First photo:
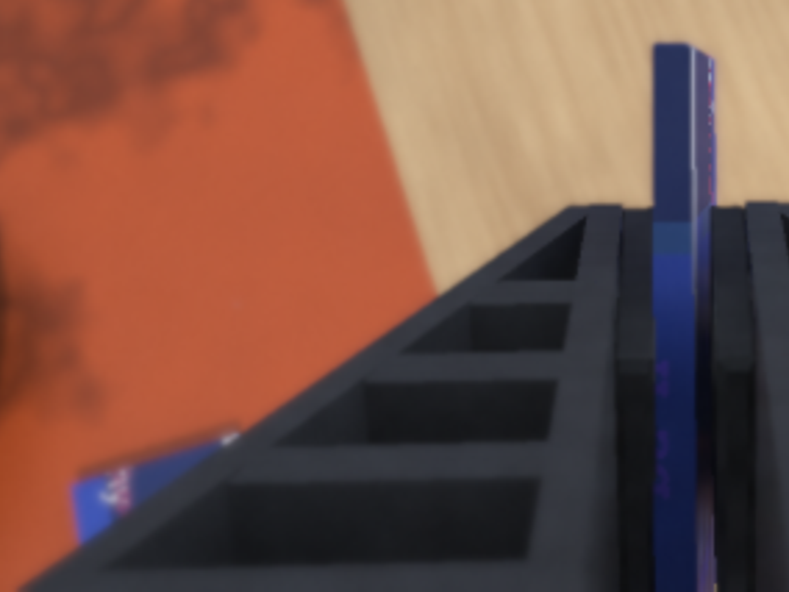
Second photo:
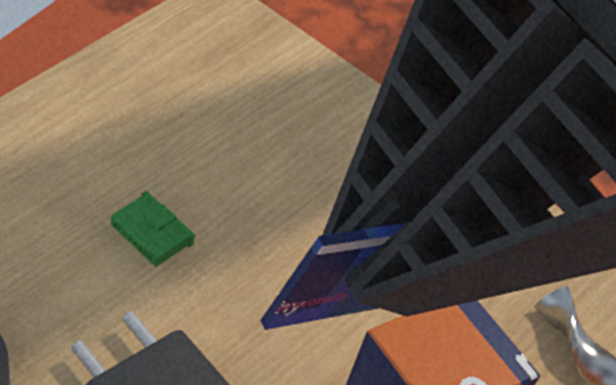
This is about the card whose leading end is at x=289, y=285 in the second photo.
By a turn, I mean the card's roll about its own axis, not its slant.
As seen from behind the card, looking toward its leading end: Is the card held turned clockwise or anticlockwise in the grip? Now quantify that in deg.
Anticlockwise, 4°
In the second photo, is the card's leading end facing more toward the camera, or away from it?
Toward
